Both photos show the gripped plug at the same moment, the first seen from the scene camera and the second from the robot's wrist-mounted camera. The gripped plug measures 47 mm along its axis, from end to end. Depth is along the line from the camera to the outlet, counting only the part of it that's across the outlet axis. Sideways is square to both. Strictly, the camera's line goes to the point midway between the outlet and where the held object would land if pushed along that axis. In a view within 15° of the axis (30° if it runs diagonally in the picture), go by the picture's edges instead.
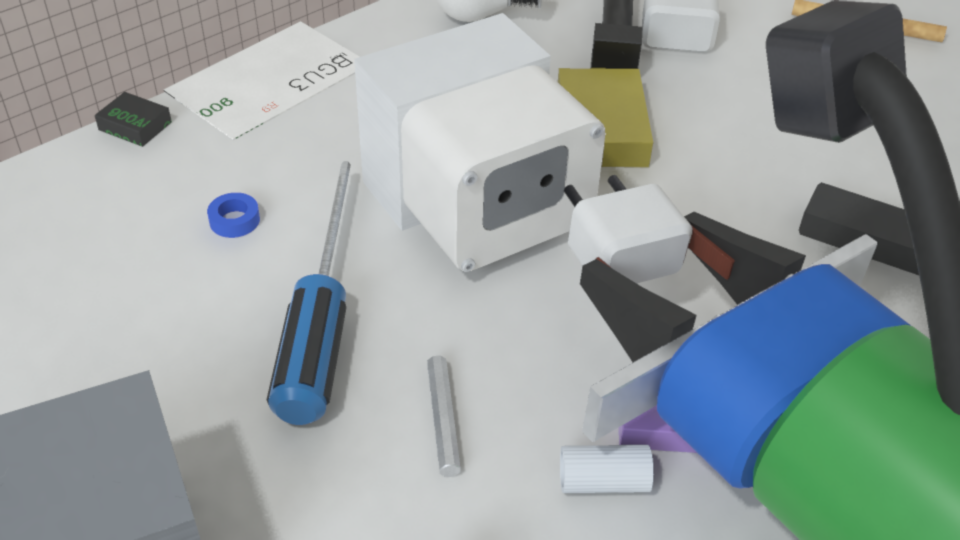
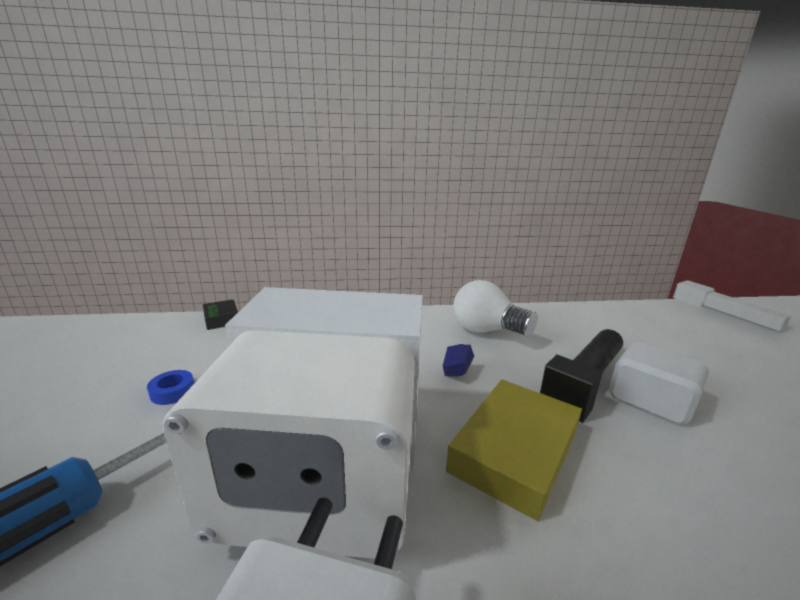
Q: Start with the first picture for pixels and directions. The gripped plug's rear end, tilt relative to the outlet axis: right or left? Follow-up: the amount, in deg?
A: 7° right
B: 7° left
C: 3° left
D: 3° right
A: B
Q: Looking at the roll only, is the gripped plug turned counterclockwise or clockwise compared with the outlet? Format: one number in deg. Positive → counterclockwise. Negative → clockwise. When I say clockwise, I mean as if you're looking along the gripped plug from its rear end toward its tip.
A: -2
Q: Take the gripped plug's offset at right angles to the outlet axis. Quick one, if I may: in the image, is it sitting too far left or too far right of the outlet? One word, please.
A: right
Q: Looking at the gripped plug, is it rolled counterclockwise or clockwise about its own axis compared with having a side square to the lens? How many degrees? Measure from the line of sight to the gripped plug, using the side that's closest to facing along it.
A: 33° clockwise
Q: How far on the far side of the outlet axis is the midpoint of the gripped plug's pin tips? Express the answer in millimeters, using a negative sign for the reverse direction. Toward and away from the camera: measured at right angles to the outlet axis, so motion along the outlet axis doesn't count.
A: +15.9
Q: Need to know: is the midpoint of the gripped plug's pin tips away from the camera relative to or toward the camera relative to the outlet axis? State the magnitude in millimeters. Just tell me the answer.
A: 15.9 mm away
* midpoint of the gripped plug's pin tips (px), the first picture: (590, 183)
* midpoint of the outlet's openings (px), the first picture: (525, 188)
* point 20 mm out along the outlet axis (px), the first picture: (554, 219)
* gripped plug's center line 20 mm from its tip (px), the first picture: (613, 215)
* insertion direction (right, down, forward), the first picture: [-0.51, -0.61, 0.60]
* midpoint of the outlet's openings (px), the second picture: (277, 473)
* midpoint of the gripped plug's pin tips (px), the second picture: (360, 510)
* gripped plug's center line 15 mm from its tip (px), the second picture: (338, 568)
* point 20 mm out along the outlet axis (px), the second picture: (247, 542)
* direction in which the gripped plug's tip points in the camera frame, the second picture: [0.23, -0.40, 0.89]
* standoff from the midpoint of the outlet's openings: 7.9 mm
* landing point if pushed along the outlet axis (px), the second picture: (364, 485)
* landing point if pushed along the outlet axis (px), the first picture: (578, 171)
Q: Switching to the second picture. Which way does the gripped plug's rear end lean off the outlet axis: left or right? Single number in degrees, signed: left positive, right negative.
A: +8
